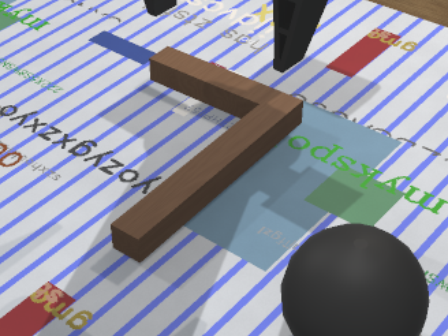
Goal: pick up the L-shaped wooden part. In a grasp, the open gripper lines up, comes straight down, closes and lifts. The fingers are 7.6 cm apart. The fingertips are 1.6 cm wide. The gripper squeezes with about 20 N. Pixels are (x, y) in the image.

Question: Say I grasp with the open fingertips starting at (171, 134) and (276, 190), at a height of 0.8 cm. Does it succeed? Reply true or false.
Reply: true
